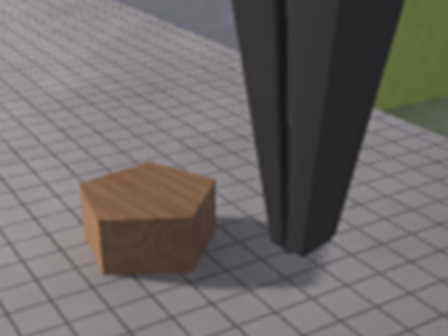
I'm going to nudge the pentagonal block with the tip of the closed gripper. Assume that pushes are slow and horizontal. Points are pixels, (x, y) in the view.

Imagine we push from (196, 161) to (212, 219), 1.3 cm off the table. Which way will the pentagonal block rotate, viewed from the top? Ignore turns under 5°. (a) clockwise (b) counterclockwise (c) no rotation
a
